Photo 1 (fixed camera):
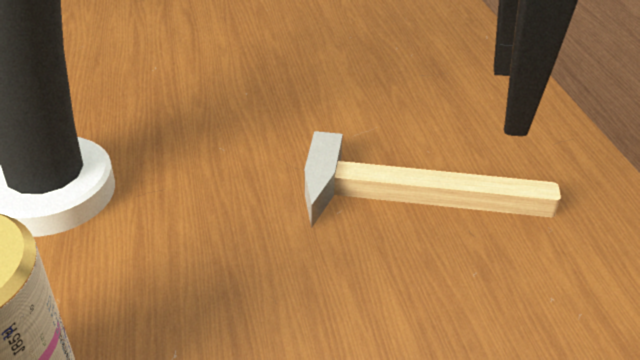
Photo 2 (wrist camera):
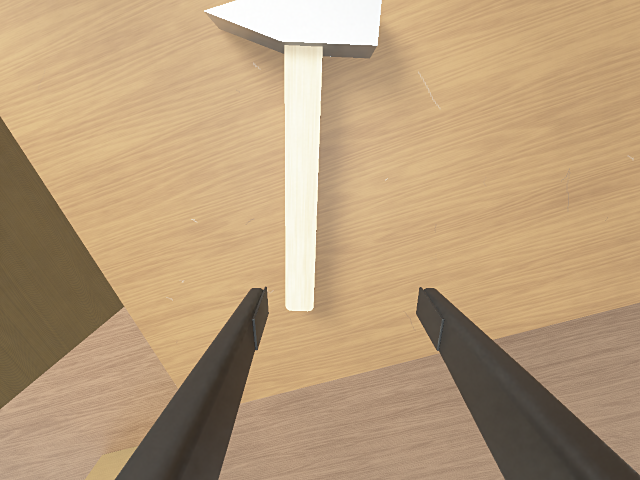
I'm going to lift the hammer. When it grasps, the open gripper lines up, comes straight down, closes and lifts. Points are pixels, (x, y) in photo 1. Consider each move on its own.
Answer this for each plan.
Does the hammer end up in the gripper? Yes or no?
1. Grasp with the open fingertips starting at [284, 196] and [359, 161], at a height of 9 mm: Yes
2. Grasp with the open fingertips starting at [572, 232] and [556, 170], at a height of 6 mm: No
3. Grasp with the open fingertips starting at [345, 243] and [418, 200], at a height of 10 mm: No
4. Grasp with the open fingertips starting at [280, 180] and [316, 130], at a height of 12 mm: No
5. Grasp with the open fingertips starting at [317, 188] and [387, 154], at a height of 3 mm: No
